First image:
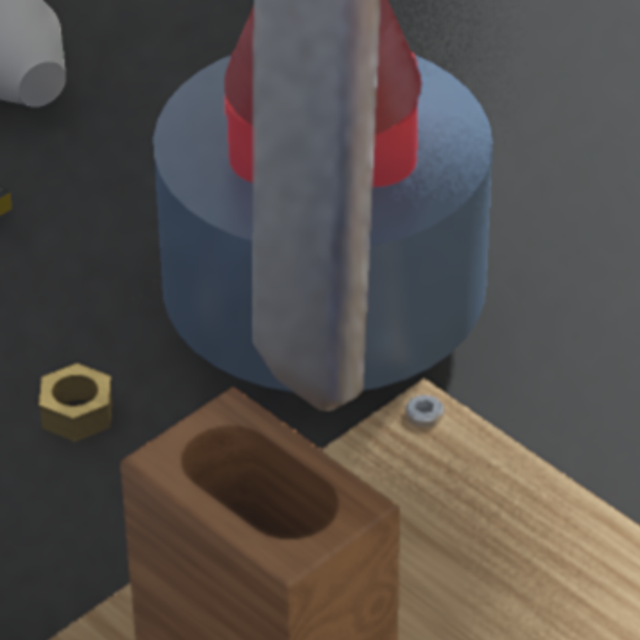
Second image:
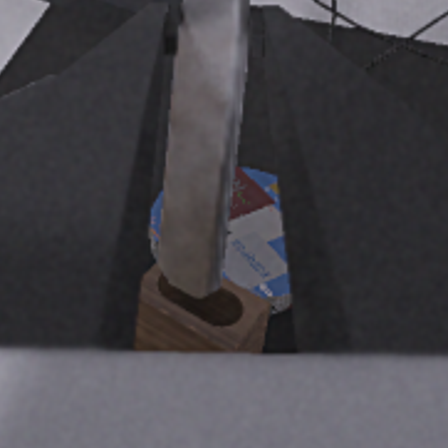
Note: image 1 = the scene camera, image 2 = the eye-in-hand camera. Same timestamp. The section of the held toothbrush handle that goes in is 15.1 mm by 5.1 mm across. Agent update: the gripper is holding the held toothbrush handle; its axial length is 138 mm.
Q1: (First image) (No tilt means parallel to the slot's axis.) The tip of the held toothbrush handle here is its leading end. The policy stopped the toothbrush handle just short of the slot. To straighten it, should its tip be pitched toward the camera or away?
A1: Its tip should be pitched toward the camera.
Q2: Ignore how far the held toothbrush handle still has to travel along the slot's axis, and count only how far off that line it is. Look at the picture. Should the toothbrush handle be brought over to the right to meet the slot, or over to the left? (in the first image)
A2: left
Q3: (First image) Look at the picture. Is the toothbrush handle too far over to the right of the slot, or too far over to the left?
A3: right
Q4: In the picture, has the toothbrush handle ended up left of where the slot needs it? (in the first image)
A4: No
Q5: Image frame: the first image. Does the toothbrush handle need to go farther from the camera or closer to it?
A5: Closer to the camera, by 6 mm.
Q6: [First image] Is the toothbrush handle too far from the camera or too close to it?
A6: Too far from the camera, by 6 mm.
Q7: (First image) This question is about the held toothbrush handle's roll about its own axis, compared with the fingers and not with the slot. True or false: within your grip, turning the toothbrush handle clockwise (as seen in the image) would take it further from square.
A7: True
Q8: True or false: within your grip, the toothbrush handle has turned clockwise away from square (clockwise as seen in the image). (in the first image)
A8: True
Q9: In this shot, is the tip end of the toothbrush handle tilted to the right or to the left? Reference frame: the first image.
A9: It's tilted to the left.
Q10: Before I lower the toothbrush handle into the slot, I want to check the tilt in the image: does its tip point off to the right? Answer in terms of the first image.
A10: No
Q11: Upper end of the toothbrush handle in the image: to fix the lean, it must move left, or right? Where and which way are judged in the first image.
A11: left
